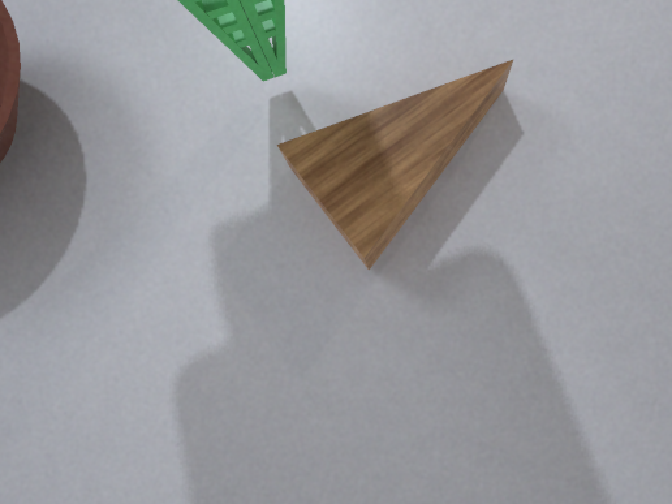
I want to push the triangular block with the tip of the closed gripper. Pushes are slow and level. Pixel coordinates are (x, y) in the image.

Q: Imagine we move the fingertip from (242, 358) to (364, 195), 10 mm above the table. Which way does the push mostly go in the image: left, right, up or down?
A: up

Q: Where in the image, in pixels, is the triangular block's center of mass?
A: (388, 162)

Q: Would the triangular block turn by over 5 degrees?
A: No.
